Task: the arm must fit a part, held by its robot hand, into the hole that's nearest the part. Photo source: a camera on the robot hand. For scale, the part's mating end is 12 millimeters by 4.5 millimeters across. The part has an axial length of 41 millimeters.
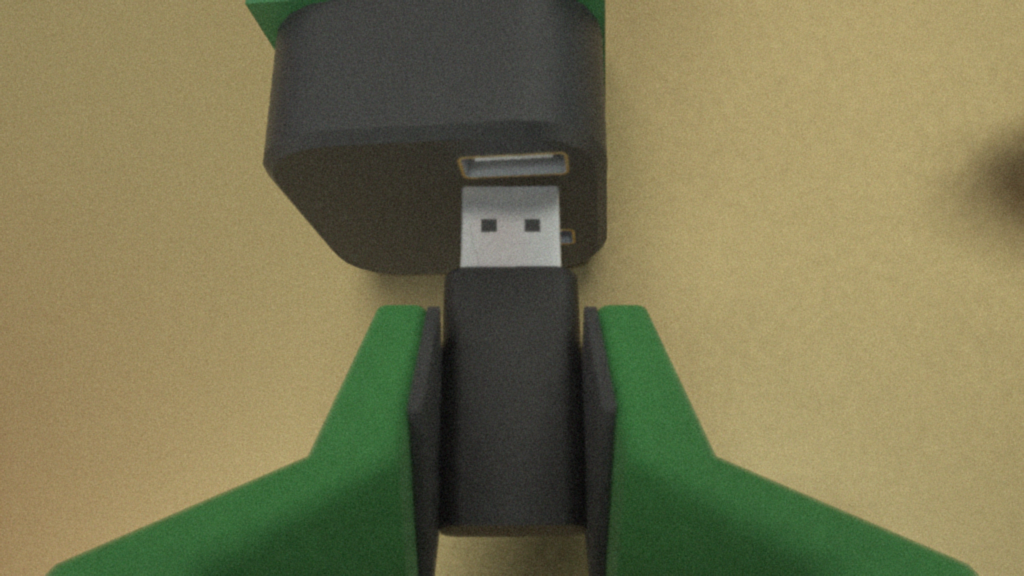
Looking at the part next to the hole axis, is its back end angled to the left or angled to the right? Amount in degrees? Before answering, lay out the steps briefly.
Tip at (510, 194)
30 mm back along its center line: (512, 426)
If it were straight, that would be at (510, 432)
The difference has a component of 1.8 px to the right
At about 8.83 px/mm, that's 1.8 / 8.83 = 0.2 mm
Its back end leans asin(0.2 / 30) = 0° that way
Answer: 0 degrees

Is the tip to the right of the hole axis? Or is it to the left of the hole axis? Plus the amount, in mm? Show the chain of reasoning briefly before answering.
Tip at (510, 194), hole at (513, 165)
Gap along the axis ≈ 1.9 mm
Pushed straight in, it lands at (510, 180)
Its miss has a component of 3.5 px to the left
Scale that way ≈ 8.0 px/mm
Offset = 3.5 / 8.0 = 0.4 mm
Answer: left, 0.4 mm

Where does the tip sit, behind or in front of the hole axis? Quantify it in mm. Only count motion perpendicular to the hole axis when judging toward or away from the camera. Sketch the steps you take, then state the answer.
Tip at (510, 194), hole at (513, 165)
Gap along the axis ≈ 1.9 mm
Pushed straight in, it lands at (510, 180)
Its miss has a component of 15.0 px away from the viewer
Scale that way ≈ 3.63 px/mm
Offset = 15.0 / 3.63 = 4.1 mm
Answer: behind, 4.1 mm

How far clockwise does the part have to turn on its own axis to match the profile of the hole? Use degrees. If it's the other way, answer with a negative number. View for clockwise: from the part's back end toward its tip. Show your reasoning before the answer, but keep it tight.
Across its tip, its midline runs from (463, 194) to (557, 194)
Matched to the hole, that would run from (463, 197) to (557, 191)
So it's rolled about 6° clockwise
Answer: -6

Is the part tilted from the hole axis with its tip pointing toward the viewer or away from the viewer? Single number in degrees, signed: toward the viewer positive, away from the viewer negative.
-6

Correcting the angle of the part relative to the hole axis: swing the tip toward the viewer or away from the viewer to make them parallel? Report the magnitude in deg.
toward, 6 degrees

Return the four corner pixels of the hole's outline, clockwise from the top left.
(459, 158), (564, 153), (566, 172), (466, 177)

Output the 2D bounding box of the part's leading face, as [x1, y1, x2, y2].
[462, 184, 558, 203]

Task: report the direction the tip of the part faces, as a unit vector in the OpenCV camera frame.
[-0.01, -0.91, 0.42]

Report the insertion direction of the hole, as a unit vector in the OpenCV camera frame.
[0.00, -0.95, 0.32]

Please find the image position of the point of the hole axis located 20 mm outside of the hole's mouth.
(514, 322)
